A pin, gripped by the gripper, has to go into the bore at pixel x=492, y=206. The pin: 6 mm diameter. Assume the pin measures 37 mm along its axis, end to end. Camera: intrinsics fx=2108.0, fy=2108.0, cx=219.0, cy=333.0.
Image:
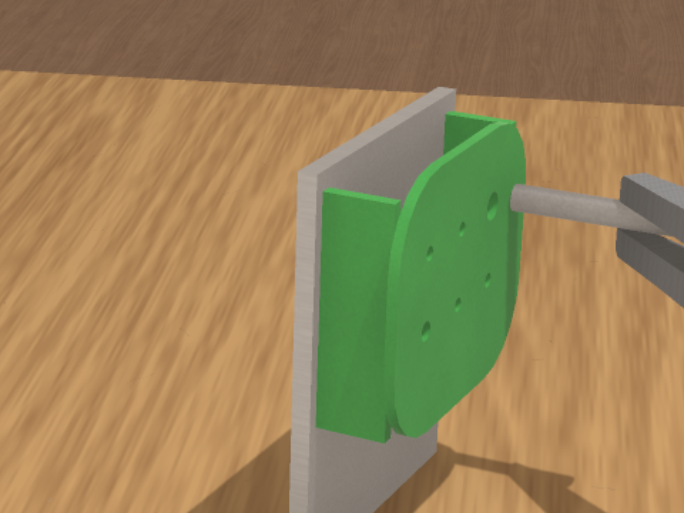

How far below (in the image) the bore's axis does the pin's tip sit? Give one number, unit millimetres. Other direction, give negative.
-2.7
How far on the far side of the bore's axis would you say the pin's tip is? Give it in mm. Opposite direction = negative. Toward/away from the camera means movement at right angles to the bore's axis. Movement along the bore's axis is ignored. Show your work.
Leading end at [514, 197], bore at [492, 206]
Gap along the axis ≈ 0.3 mm
Pushed straight in, it lands at [513, 196]
Its miss has a component of 18.9 px further from the camera
Scale that way ≈ 1.53 px/mm
Offset = 18.9 / 1.53 = 12.4 mm
So: 12.4
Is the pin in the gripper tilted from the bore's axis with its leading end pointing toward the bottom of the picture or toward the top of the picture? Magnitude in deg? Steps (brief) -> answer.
Leading end at [514, 197]
20 mm back along its center line: [604, 211]
If it were straight, that would be at [602, 212]
The difference has a component of 1.2 px toward the top of the picture
At about 4.69 px/mm, that's 1.2 / 4.69 = 0.3 mm
Its tail end leans asin(0.3 / 20) = 1° that way, so its leading end points toward the bottom of the picture
So: Down, 1°
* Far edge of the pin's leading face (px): [518, 197]
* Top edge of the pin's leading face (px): [517, 183]
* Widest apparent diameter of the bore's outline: 29 px
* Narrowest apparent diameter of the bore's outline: 10 px
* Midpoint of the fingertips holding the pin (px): [626, 212]
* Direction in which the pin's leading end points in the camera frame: [-0.90, -0.18, 0.40]
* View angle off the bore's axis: 71°
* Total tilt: 3°
